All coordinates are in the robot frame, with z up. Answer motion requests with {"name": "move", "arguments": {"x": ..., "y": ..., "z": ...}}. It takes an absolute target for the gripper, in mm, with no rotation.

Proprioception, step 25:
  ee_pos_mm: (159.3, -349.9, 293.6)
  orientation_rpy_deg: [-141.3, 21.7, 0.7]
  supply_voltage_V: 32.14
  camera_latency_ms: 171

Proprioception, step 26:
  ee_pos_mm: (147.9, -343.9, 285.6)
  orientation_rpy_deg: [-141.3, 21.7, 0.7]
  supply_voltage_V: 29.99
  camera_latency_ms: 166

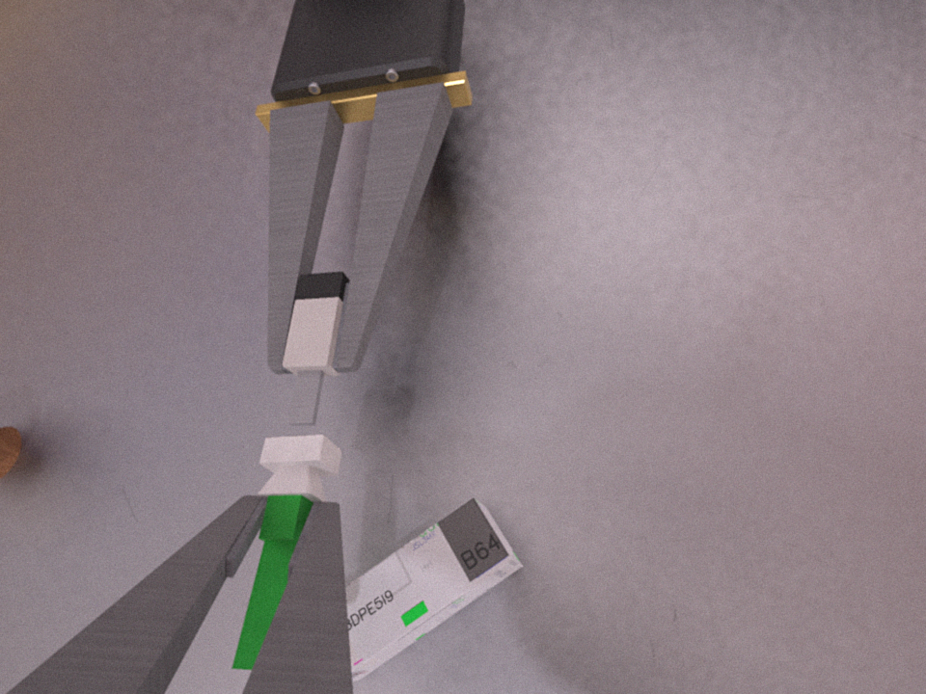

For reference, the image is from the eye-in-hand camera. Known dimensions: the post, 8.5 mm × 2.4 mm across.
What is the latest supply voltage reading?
29.99 V

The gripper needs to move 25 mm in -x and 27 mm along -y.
{"name": "move", "arguments": {"x": 122.9, "y": -370.9, "z": 285.6}}
